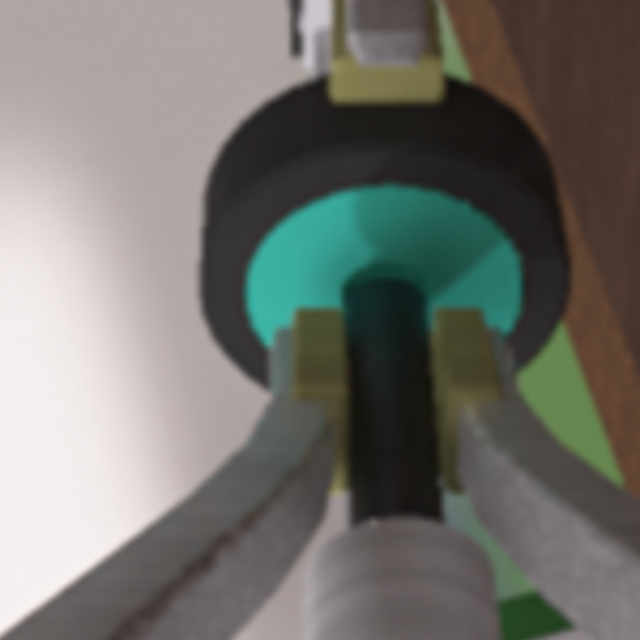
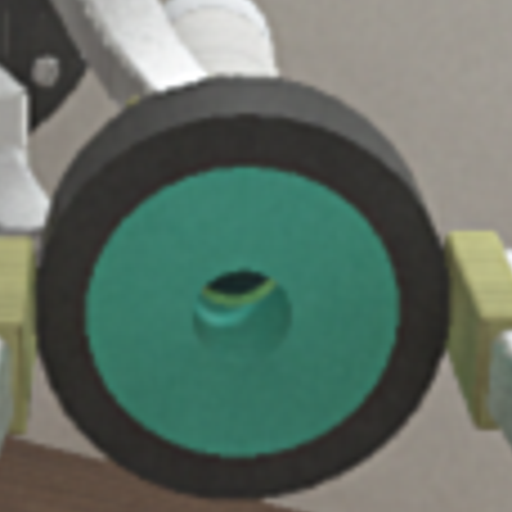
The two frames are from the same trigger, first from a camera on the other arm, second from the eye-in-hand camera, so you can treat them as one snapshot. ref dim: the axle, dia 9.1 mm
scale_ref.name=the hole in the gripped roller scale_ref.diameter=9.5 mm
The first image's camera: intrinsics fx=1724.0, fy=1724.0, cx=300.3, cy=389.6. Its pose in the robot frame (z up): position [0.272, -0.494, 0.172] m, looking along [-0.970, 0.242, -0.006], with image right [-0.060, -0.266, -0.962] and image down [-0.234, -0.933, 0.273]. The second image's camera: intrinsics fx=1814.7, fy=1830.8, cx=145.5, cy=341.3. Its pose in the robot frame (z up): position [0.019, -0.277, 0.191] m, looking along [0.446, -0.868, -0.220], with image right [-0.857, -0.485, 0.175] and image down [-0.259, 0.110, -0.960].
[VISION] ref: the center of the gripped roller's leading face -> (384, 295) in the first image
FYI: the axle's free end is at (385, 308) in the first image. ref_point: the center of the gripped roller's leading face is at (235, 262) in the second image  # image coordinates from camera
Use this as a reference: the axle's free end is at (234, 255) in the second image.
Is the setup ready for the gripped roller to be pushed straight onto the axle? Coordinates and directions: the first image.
Yes. It's lined up and straight, so guide it straight on.
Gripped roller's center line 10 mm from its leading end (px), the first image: (381, 234)
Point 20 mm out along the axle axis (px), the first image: (379, 189)
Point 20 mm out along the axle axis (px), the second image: (244, 336)
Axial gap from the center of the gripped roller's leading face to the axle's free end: 2 mm
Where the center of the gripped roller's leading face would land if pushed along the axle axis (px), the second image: (234, 255)
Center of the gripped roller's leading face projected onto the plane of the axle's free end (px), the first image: (385, 308)
